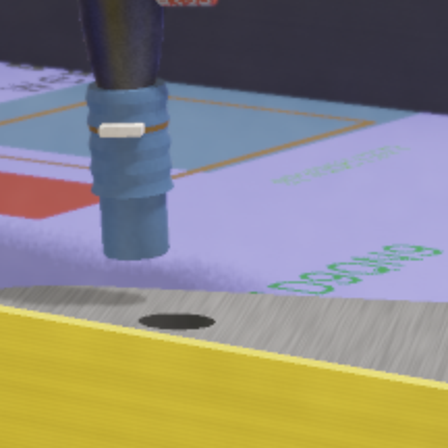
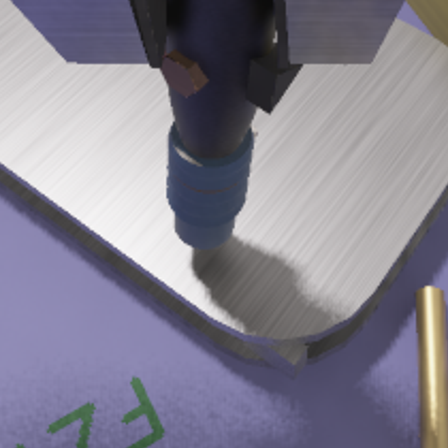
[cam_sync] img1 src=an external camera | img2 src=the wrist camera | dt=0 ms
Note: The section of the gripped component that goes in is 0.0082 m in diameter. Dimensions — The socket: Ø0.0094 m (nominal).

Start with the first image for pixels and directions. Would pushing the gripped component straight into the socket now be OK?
Not yet. Tilt the gripped component's rear end 4.5° right and 2.7° away from the camera, pivoting on its tip. Move the gripped component 5.1 mm right and 11.4 mm towards the camera. Then slide it straight in.

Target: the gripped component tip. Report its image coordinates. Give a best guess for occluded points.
(136, 252)

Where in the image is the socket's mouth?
(176, 321)

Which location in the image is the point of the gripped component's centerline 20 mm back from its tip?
(126, 94)

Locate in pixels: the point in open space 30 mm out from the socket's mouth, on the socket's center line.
(182, 77)

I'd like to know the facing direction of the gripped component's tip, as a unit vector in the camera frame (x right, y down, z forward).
[0.02, 0.98, 0.22]

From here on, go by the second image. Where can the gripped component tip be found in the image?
(204, 222)

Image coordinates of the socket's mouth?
(216, 166)

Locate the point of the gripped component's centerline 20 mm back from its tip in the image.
(211, 139)

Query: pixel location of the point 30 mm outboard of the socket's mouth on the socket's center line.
(206, 36)

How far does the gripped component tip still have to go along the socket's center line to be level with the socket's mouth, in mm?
6.1 mm

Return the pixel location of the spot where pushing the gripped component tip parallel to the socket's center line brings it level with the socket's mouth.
(206, 244)

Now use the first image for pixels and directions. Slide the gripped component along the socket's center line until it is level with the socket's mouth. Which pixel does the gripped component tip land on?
(135, 300)

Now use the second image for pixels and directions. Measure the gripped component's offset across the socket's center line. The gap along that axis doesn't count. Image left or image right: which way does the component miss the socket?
Image left

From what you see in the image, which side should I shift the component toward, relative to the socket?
The right
